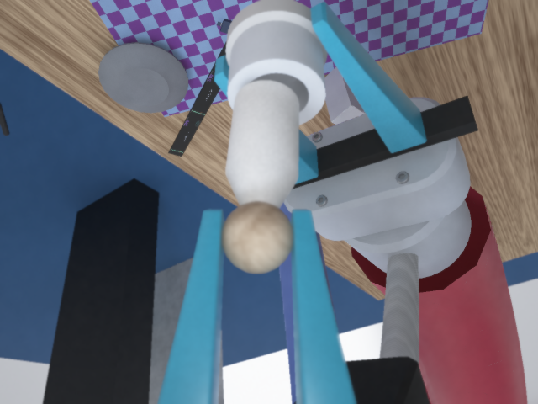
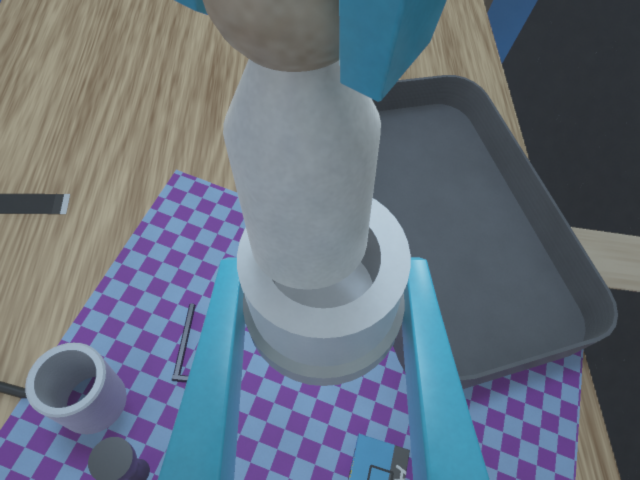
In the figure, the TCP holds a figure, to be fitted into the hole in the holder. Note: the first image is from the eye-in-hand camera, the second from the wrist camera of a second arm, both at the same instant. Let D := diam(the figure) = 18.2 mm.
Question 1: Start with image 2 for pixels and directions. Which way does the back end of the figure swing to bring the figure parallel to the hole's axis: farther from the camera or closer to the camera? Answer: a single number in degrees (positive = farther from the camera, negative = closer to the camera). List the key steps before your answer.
Leading end at x=309, y=239
30 mm back along its center line: x=299, y=83
If it were straight, that would be at x=301, y=94
The difference has a component of 11.5 px farther from the camera
At about 6.75 px/mm, that's 11.5 / 6.75 = 1.7 mm
Its back end leans asin(1.7 / 30) = 3° that way, so its leading end points closer to the camera
Final answer: -3
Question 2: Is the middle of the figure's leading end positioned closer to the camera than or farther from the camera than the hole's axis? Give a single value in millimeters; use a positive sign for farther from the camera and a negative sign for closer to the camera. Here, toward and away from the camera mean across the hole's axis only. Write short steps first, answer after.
Image 2: leading end at x=309, y=239, hole at x=323, y=254
Image 1: leading end at x=266, y=104, hole at x=276, y=97
Let g be the gap along the axis, d the offset away from image 2's camera, and s the offset to the right in image 2
s ≈ -2.3 mm
In image 2 it looks 2.4 mm out along the axis: 0.48 g + 0.88 d + 0.03 s = 2.4
In image 1 it looks 1.8 mm out along the axis: 0.72 g - 0.57 d - 0.38 s = 1.8
Solving: g = 2.4 mm, d = 1.5 mm
Final answer: 1.5
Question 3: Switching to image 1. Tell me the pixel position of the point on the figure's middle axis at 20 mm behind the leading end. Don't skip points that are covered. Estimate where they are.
x=262, y=161
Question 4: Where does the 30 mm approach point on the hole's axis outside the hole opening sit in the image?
x=276, y=188
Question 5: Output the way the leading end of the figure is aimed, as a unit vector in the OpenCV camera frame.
[0.04, -0.85, 0.53]
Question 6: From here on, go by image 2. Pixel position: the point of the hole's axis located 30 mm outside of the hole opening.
x=323, y=121
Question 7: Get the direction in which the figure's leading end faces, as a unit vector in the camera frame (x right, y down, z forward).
[0.01, 0.55, 0.84]
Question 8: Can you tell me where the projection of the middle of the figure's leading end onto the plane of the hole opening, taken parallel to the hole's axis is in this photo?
x=309, y=246
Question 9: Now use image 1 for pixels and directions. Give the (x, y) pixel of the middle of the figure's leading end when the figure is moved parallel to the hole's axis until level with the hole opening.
x=266, y=97
